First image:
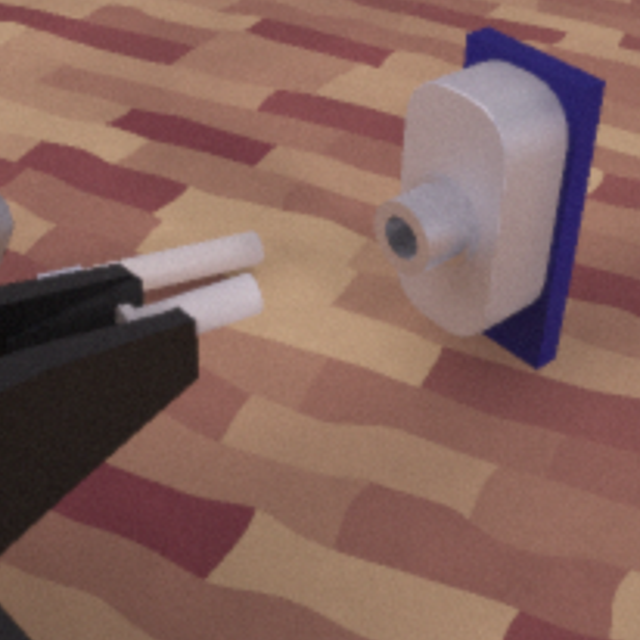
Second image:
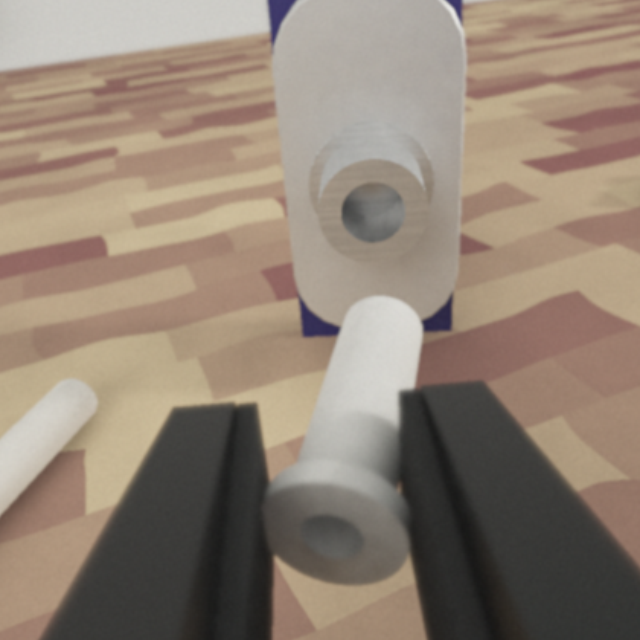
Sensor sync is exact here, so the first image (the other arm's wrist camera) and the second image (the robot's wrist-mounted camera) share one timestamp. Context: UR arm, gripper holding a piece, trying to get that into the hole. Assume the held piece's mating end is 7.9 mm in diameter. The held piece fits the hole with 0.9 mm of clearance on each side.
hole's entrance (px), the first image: (401,238)
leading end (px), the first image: (253,293)
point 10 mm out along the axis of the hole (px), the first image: (365,255)
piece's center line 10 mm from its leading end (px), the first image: (204,309)
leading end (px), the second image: (382,330)
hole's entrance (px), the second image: (373,213)
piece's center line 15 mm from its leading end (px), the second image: (357,431)
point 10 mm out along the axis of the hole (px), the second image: (375,240)
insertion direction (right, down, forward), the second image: [0.05, -0.53, 0.85]
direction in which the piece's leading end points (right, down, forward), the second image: [0.22, -0.55, 0.80]
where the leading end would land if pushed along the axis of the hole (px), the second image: (371,193)
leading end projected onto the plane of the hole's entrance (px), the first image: (401,225)
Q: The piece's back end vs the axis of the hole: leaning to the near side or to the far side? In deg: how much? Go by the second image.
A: 1° to the far side
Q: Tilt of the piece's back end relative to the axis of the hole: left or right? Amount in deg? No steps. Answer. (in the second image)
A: 10° left
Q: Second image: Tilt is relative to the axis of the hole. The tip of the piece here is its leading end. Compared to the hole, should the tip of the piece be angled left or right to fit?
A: Left.
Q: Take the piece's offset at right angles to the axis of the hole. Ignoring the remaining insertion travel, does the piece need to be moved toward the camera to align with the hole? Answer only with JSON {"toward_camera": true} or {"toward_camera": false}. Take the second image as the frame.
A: {"toward_camera": false}
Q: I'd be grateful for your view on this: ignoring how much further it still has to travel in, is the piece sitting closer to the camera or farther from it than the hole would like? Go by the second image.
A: closer
